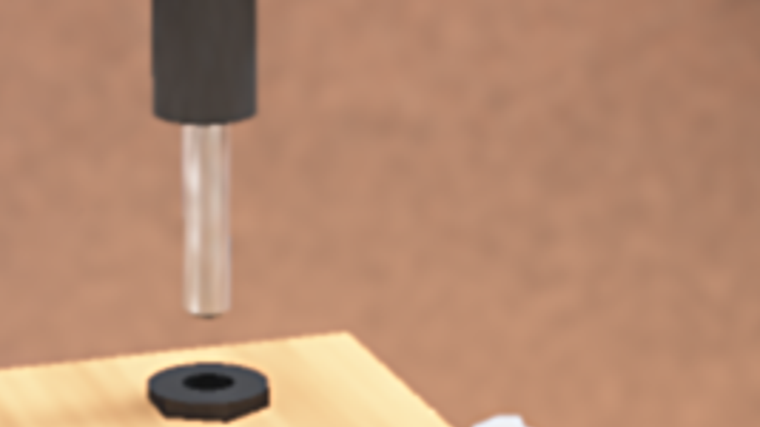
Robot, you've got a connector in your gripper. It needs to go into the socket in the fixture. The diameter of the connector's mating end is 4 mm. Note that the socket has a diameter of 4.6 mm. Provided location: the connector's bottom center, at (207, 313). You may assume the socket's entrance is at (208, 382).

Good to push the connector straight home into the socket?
Yes. It's lined up and straight, so push it straight in.
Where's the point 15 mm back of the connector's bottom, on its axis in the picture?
(205, 146)
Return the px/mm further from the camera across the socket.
3.9
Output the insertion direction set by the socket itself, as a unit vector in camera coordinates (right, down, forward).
[0.03, 0.96, 0.26]
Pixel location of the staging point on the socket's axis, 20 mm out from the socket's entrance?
(205, 161)
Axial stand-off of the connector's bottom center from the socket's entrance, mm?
6 mm
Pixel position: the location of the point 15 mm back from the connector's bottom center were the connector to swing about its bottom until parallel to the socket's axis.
(205, 146)
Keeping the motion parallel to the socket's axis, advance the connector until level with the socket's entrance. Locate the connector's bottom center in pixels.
(208, 382)
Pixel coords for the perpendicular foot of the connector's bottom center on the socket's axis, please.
(207, 313)
